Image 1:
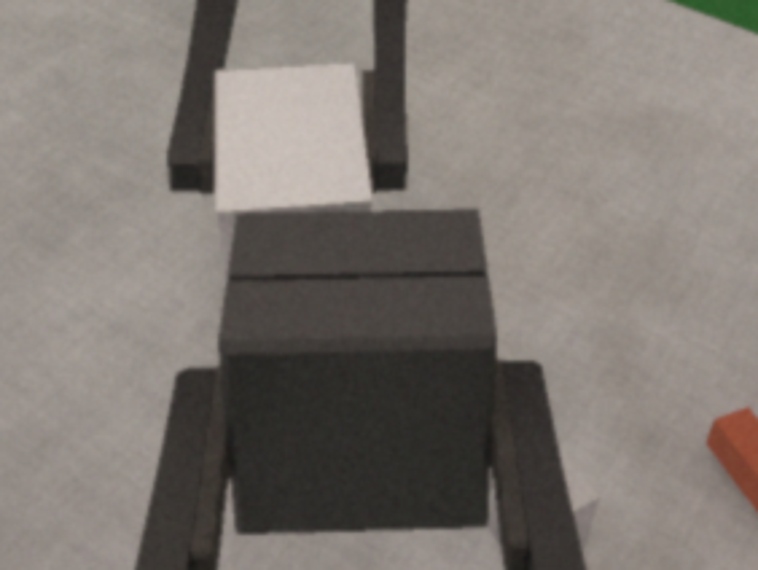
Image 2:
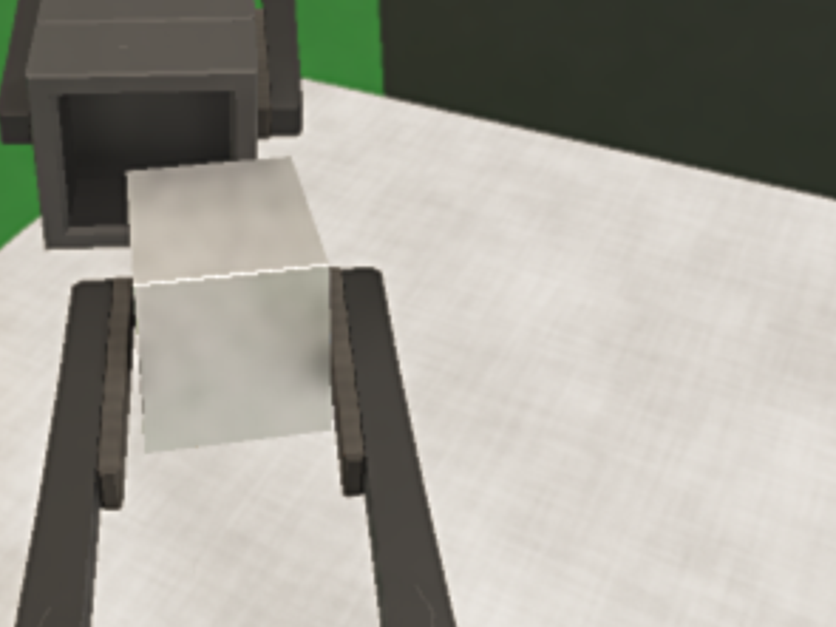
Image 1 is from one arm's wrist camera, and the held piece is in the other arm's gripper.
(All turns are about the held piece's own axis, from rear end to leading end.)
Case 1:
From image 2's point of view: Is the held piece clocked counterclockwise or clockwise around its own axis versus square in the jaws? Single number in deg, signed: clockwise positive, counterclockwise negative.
-0.6
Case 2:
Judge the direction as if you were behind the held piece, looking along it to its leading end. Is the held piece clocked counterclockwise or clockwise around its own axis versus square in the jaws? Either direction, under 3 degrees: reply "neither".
neither
